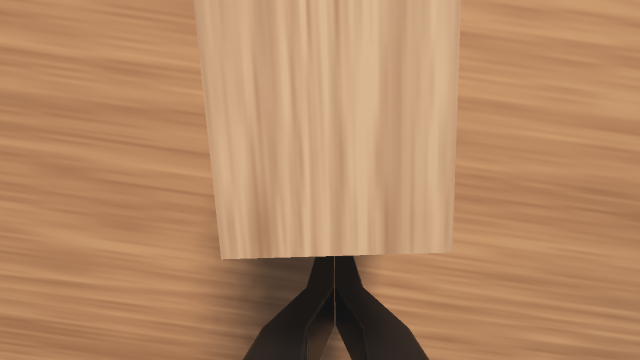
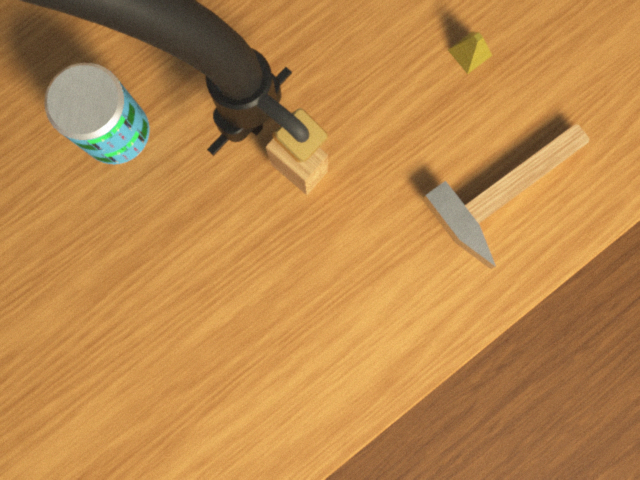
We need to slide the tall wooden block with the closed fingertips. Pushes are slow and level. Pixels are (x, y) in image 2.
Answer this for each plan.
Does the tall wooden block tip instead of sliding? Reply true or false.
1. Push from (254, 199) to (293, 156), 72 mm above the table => true
